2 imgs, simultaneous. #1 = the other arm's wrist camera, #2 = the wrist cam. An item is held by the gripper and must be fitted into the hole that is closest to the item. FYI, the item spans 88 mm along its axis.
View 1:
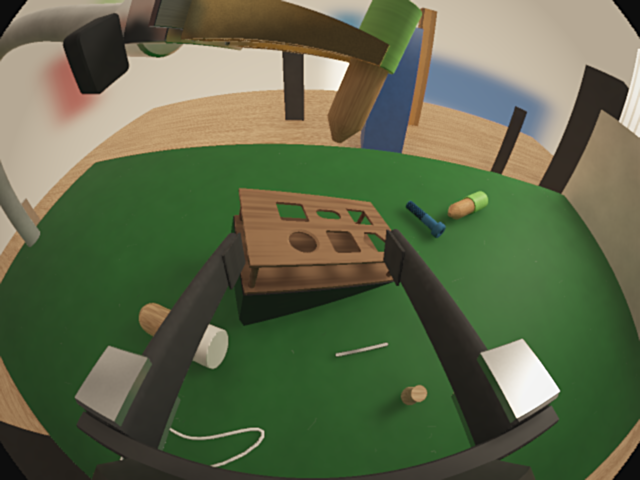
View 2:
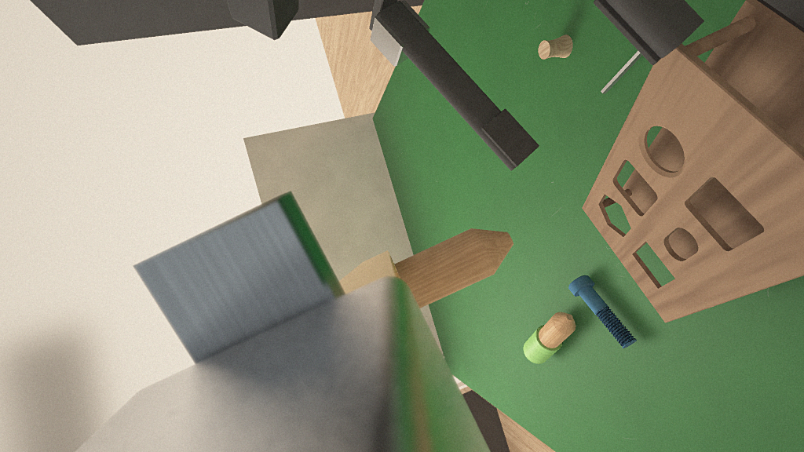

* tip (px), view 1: (336, 141)
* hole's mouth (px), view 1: (303, 240)
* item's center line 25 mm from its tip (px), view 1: (353, 101)
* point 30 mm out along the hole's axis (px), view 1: (317, 206)
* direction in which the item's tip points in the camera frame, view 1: [-0.34, 0.71, 0.62]
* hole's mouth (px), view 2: (660, 150)
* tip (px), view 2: (509, 238)
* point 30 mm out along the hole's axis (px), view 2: (593, 182)
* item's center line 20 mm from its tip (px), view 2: (465, 258)
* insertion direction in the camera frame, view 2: [0.90, -0.43, -0.04]
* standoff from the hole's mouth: 72 mm
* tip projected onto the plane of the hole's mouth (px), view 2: (674, 162)
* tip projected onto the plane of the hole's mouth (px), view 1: (298, 233)

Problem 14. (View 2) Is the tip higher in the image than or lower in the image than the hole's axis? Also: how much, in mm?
7 mm lower

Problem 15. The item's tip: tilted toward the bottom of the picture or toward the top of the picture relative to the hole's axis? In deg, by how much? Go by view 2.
0°

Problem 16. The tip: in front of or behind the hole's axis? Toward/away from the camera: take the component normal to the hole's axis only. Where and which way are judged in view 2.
in front

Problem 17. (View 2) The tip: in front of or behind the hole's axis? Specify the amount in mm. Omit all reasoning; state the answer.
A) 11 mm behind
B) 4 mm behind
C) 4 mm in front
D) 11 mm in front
C
